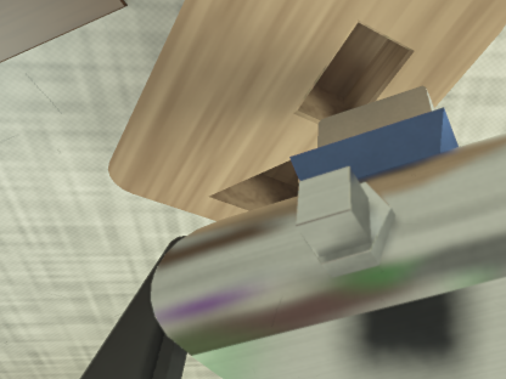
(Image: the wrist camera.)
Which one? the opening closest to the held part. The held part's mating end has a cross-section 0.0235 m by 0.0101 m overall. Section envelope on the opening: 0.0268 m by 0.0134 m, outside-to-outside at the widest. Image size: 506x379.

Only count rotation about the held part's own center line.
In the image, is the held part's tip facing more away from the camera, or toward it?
Away

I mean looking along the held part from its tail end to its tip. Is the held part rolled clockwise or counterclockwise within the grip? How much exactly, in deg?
Counterclockwise, 15°

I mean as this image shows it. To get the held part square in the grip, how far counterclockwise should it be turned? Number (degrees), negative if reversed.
-15

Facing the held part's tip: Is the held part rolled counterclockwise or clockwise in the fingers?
Clockwise

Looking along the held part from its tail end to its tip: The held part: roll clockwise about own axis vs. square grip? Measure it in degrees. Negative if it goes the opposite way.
-15
